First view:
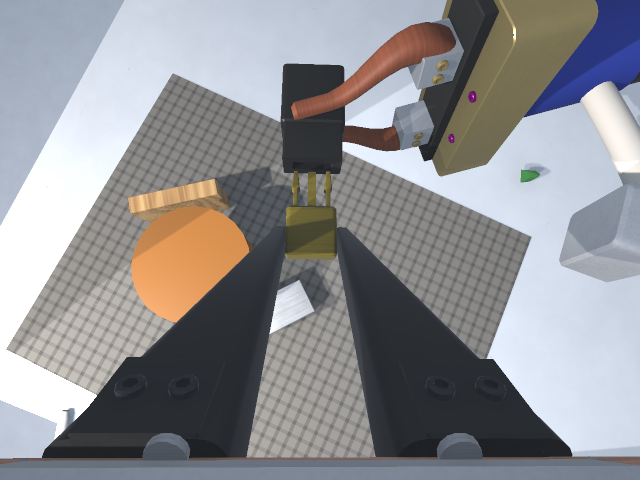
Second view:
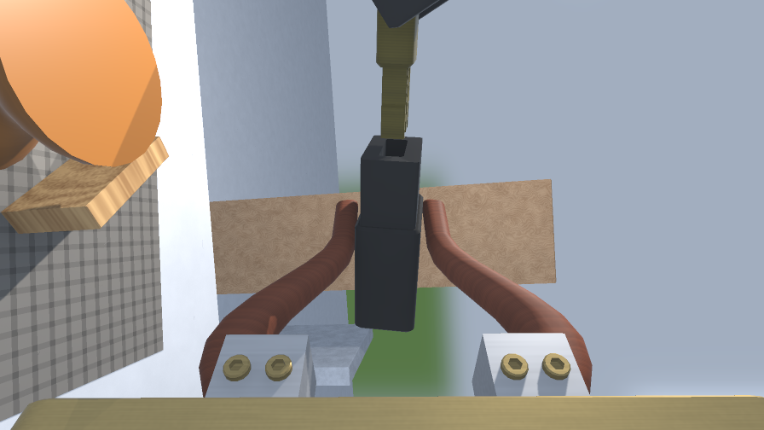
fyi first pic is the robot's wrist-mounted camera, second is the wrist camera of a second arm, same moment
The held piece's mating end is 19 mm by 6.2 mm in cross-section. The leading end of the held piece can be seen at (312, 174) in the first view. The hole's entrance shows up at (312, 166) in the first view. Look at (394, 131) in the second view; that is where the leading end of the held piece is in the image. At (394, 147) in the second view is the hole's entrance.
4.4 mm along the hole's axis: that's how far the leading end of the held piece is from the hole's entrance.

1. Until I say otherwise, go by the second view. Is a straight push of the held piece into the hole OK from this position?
Yes. It's lined up and straight, so guide it straight in.
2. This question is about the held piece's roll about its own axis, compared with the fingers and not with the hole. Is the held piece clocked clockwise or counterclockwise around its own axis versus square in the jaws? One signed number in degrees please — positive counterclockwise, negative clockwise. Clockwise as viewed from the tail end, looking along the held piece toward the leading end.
0
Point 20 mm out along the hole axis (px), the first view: (311, 204)
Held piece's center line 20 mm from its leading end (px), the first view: (311, 213)
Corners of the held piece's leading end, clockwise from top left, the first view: (294, 170), (330, 171), (329, 177), (294, 176)
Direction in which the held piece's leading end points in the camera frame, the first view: [0.01, -0.95, 0.30]
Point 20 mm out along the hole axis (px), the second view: (397, 74)
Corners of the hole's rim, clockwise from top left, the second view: (386, 138), (407, 140), (403, 157), (378, 155)
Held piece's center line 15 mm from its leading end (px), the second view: (397, 76)
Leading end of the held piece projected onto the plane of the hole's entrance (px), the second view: (394, 147)
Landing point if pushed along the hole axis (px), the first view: (312, 166)
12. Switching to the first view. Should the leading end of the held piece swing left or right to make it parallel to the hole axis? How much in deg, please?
0°
